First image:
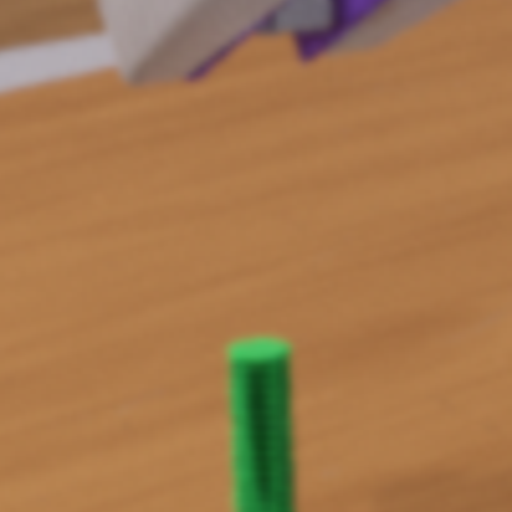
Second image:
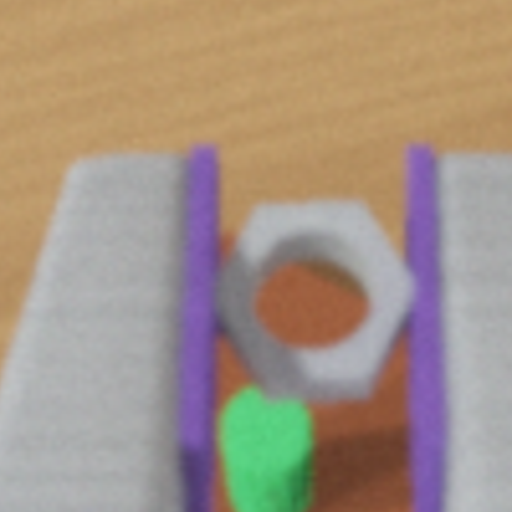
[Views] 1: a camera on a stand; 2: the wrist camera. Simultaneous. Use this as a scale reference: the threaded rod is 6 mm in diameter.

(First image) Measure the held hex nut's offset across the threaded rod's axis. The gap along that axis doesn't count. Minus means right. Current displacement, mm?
-2.4 mm

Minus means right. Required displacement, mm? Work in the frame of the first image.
2.4 mm

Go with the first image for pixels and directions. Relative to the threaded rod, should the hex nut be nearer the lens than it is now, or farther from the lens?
Nearer

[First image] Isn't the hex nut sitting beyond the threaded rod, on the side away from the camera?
Yes

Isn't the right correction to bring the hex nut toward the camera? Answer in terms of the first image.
Yes
